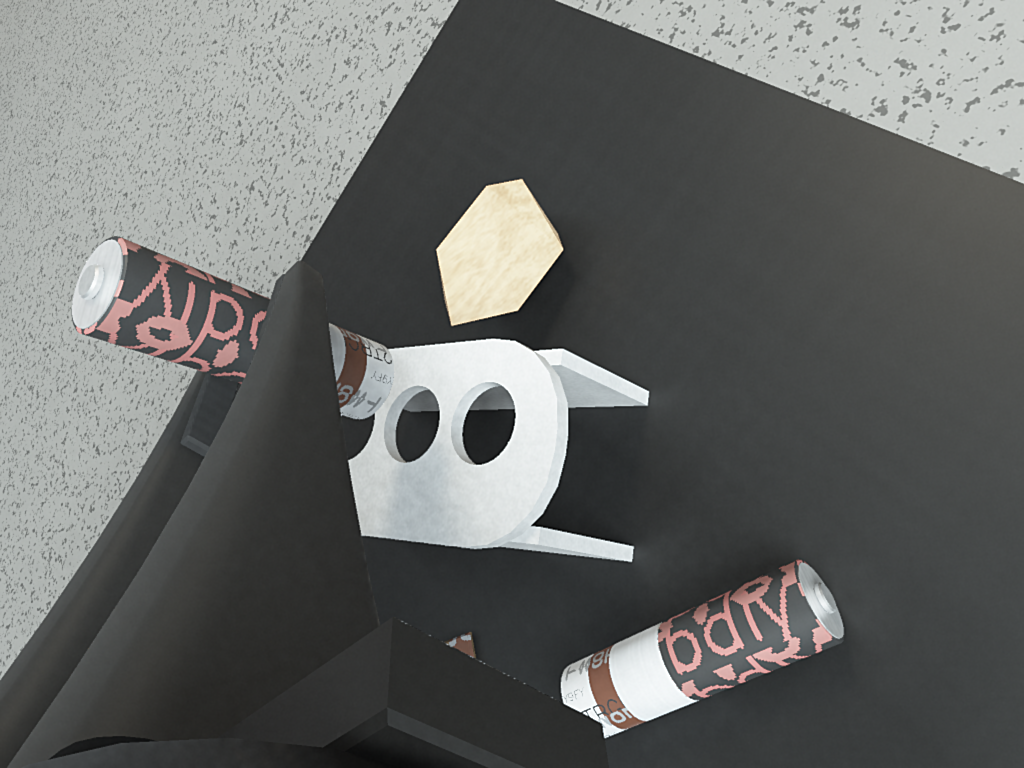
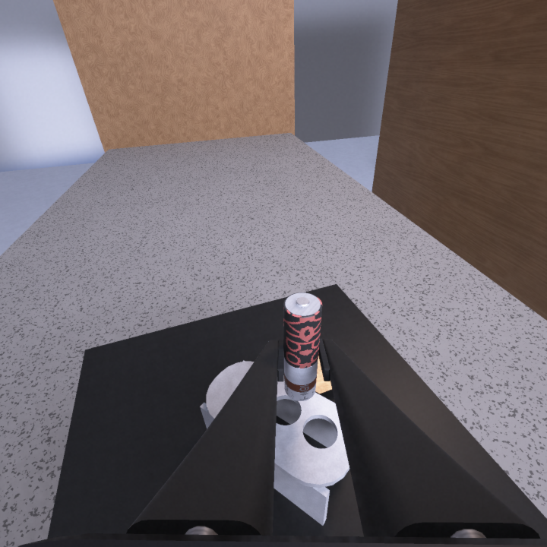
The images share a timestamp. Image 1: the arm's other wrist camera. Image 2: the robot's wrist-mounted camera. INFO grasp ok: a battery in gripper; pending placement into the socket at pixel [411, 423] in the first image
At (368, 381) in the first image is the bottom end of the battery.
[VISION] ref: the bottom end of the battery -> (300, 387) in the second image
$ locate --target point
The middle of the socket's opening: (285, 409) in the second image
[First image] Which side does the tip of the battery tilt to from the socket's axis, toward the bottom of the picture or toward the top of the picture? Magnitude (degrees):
down, 1 degree
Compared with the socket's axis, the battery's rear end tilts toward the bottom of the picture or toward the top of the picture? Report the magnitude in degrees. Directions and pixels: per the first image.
up, 1 degree
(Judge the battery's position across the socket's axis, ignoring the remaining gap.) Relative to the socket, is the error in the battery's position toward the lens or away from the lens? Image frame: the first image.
Toward the lens
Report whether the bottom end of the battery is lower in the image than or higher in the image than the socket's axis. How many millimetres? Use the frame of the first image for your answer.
higher, 5.2 mm
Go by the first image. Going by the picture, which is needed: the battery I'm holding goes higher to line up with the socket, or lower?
lower
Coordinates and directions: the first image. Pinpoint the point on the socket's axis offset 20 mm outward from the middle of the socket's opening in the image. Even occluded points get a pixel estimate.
(333, 400)
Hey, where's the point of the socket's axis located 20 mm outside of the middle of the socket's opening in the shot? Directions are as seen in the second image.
(284, 384)
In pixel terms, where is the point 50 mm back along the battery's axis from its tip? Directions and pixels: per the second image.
(302, 303)
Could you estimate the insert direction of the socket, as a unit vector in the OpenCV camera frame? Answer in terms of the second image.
[0.05, 0.82, 0.57]
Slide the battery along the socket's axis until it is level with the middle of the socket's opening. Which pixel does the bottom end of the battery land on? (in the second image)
(299, 409)
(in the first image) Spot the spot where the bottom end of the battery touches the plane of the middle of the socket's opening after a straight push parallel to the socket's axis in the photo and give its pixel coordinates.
(435, 404)
